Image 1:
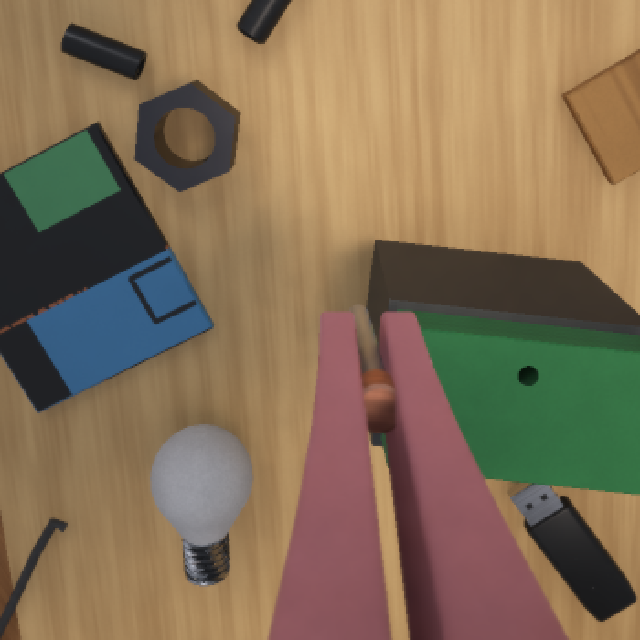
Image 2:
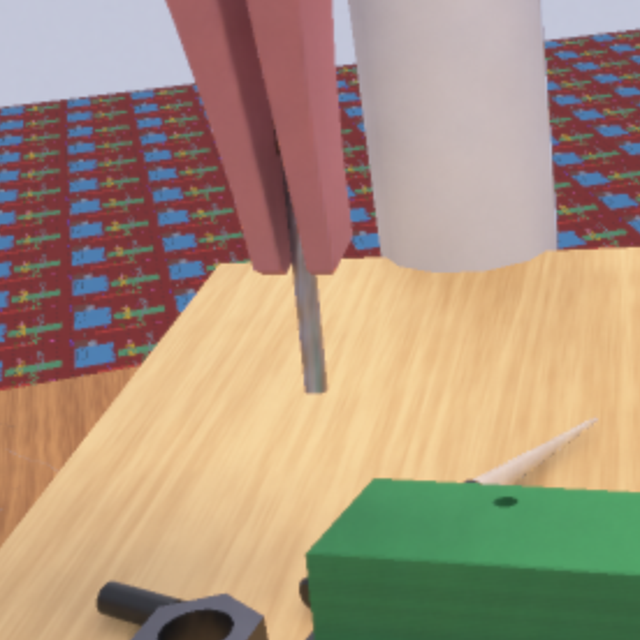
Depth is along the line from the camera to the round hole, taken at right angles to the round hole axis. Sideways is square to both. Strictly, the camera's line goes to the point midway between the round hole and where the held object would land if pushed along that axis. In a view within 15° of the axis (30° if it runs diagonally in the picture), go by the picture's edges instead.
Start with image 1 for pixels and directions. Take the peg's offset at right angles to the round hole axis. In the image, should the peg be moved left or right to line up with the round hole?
Right
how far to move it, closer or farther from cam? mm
farther, 32.6 mm
